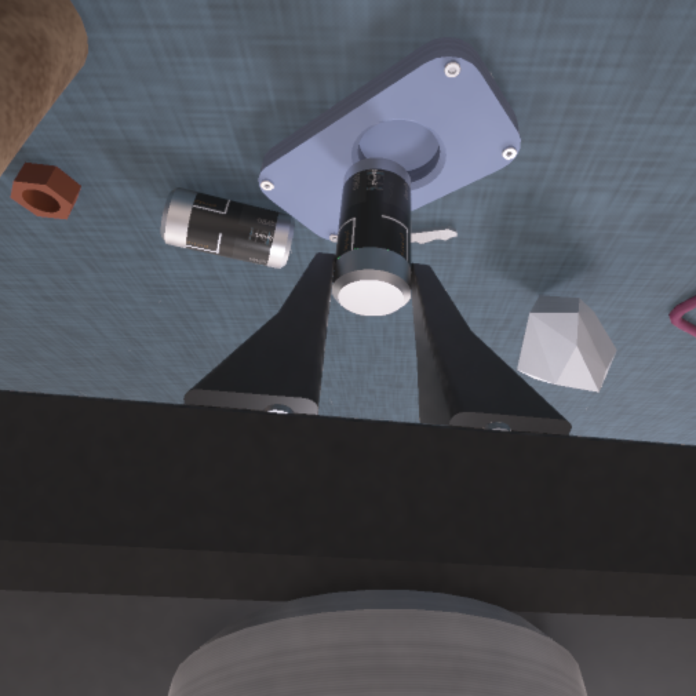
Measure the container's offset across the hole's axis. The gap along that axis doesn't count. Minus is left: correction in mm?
7 mm
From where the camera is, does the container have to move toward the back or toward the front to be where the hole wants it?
front
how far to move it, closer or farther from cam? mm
closer, 4 mm
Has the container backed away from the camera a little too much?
Yes
